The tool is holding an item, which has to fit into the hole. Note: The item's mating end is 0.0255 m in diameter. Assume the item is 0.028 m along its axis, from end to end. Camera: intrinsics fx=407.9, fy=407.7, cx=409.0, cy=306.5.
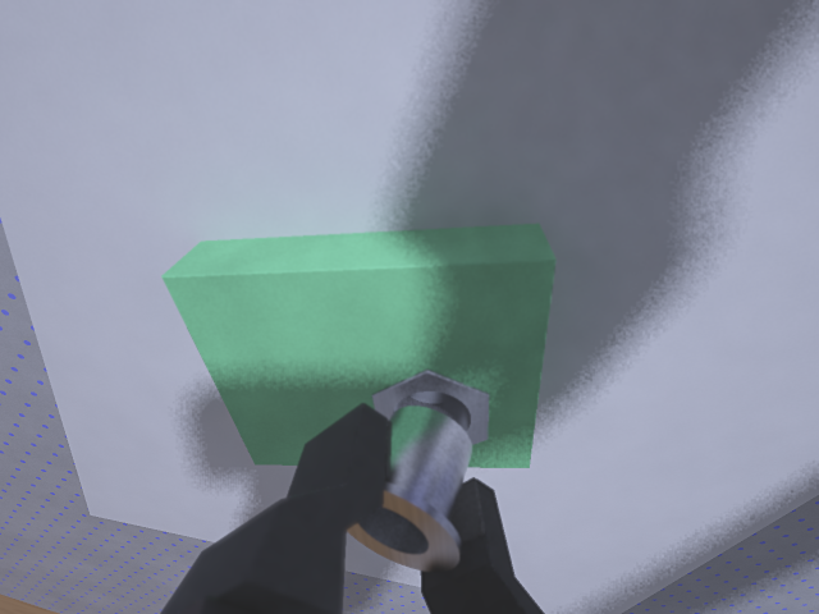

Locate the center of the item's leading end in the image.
(429, 437)
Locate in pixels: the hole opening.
(431, 419)
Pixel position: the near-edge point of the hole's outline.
(432, 391)
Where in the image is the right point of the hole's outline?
(470, 421)
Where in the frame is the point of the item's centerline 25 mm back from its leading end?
(395, 517)
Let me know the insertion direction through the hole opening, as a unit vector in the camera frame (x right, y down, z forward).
[0.07, -0.57, 0.82]
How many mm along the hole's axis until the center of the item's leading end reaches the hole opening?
12.8 mm
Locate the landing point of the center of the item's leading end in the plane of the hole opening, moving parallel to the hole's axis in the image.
(431, 404)
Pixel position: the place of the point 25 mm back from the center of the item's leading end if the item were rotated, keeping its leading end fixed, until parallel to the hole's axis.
(426, 523)
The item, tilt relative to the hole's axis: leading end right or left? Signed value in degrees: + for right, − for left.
18
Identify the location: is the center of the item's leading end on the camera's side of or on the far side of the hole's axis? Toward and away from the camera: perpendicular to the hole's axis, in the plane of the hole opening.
Camera's side
